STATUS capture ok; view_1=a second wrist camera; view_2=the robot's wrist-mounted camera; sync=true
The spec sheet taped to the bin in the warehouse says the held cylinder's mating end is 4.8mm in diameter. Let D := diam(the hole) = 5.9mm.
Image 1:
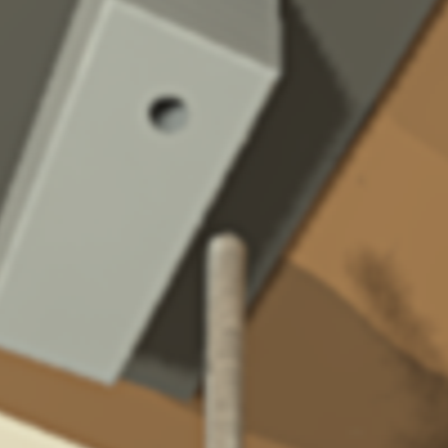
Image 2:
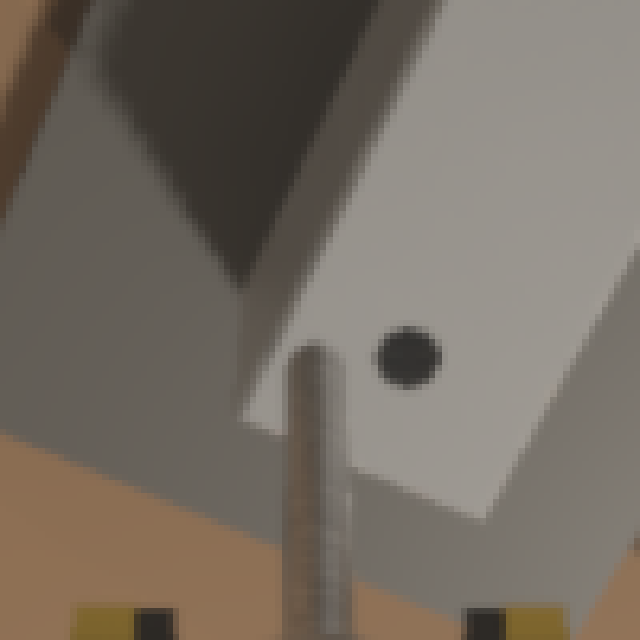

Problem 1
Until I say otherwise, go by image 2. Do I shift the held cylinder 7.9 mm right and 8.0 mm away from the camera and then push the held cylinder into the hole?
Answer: No. Swing the held cylinder's rear end 2.9° away from the camera, pivoting on its tip. Then make that move, and push it straight in.

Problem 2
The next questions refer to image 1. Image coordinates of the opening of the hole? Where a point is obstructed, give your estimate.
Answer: (168, 114)

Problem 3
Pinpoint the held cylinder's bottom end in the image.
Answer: (226, 247)

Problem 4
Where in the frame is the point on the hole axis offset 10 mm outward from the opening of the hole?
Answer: (166, 156)

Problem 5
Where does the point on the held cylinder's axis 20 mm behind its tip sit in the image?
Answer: (226, 351)

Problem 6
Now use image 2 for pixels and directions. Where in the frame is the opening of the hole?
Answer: (408, 358)

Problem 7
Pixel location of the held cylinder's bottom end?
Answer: (315, 369)

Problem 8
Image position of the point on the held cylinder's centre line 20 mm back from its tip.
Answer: (316, 465)

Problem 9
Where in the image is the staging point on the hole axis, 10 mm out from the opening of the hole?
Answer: (412, 404)

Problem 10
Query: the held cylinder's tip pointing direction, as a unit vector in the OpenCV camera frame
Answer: [-0.01, -0.50, 0.86]

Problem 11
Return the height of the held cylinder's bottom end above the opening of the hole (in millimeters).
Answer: 19.9

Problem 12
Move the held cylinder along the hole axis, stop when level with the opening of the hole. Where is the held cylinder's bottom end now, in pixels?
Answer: (314, 279)

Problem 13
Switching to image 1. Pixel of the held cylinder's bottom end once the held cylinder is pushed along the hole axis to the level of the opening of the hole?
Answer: (227, 161)

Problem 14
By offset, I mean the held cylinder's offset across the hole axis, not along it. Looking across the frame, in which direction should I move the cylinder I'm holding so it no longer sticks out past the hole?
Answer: To the left.

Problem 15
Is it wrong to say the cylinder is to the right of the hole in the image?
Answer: No
